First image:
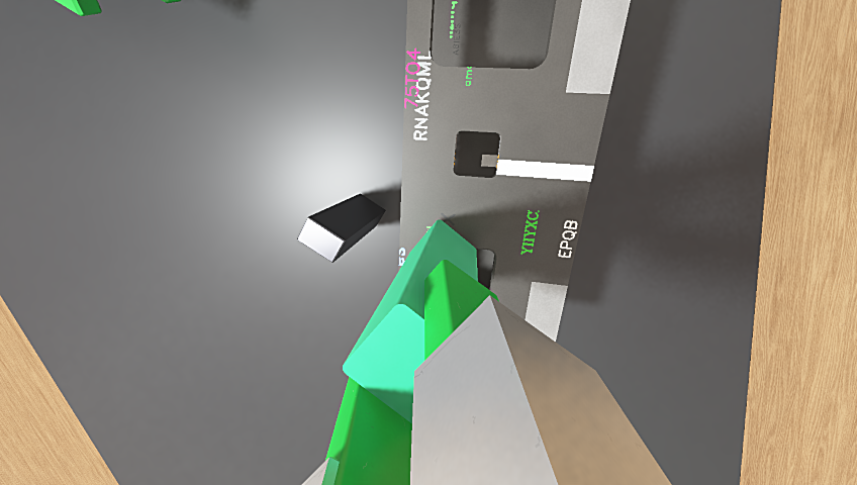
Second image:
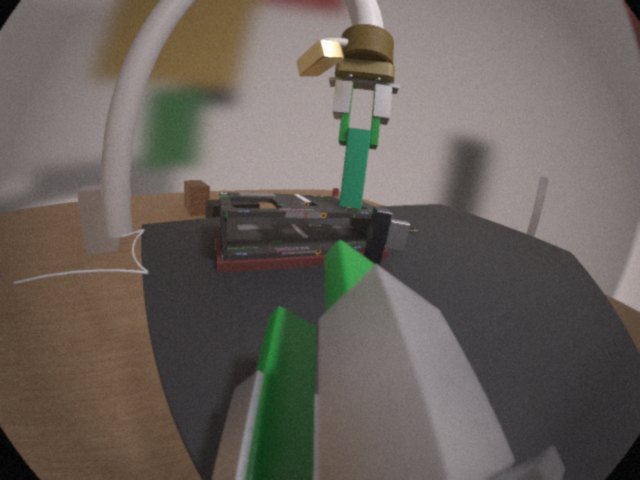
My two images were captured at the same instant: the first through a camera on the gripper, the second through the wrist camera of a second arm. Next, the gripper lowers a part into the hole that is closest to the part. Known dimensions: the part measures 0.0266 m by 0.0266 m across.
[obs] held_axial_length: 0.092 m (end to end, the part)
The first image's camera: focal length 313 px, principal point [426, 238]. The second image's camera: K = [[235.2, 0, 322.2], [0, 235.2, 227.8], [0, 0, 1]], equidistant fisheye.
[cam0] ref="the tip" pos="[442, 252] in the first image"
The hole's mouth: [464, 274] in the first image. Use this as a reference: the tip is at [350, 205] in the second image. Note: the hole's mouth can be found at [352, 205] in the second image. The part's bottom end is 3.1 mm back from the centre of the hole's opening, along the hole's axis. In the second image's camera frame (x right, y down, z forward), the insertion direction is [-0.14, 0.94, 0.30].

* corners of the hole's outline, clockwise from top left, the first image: [438, 245], [495, 251], [488, 302], [434, 295]
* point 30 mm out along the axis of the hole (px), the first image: [460, 300]
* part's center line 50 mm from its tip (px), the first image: [430, 293]
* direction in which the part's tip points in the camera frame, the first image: [0.14, -0.27, 0.95]
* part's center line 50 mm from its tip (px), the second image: [355, 164]
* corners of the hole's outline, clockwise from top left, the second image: [337, 202], [355, 203], [368, 209], [349, 208]
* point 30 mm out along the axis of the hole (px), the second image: [356, 182]
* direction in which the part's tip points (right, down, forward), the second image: [-0.10, 0.95, 0.29]
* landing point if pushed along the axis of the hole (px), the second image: [349, 207]
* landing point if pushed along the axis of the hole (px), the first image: [443, 250]
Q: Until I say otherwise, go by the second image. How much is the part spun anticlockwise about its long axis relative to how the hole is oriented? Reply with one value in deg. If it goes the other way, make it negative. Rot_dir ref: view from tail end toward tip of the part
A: -35
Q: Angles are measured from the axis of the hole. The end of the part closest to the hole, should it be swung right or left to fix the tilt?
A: It should be swung left.
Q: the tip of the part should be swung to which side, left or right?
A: left
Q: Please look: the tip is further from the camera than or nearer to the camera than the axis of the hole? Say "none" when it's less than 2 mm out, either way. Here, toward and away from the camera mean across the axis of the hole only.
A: nearer
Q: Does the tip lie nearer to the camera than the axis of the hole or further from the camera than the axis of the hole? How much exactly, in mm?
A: nearer, 17.4 mm
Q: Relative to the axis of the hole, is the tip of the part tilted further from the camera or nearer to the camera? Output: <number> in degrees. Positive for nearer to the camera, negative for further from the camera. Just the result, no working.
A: 0
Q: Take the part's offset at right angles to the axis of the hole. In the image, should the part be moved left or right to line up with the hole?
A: Right
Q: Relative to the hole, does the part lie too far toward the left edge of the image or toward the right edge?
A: It lies too far toward the left edge.
